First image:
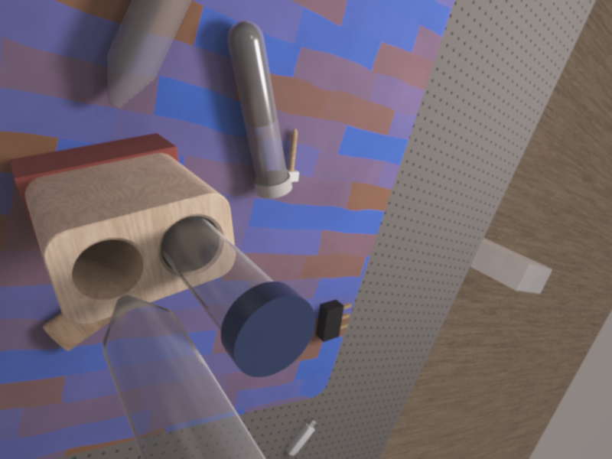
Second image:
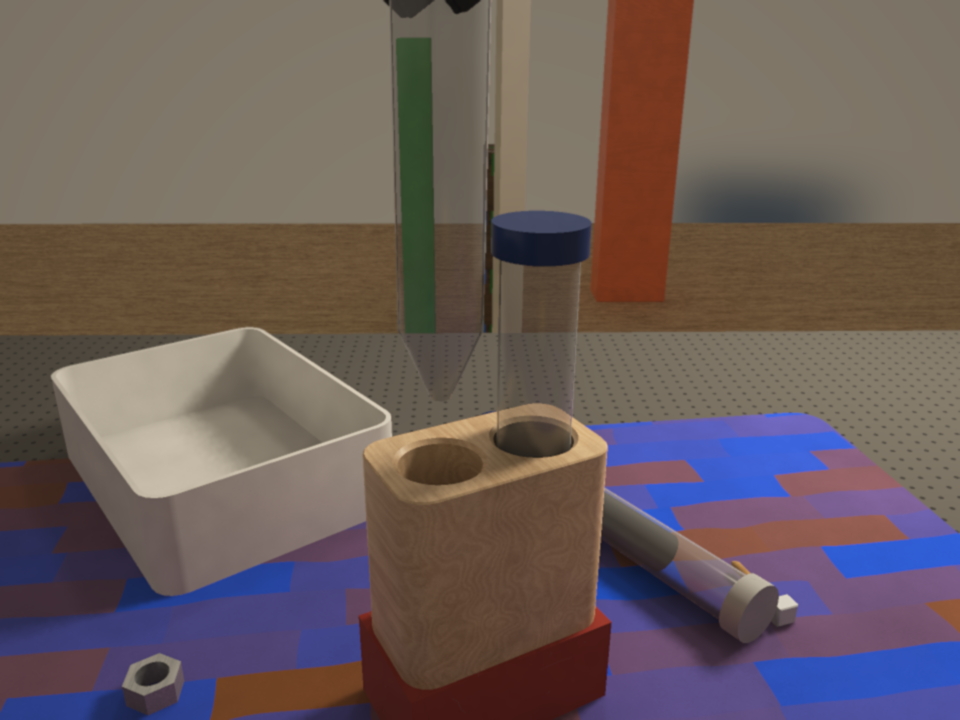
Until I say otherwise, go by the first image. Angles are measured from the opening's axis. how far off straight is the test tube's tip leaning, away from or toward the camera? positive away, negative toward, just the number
-2°

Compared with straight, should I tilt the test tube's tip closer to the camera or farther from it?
Farther from the camera.

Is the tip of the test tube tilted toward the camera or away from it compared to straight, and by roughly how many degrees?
Toward the camera, 2°

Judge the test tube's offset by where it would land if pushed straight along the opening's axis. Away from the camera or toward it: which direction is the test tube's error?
Away from the camera.

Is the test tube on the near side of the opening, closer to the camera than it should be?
No

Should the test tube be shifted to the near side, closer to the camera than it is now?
Yes
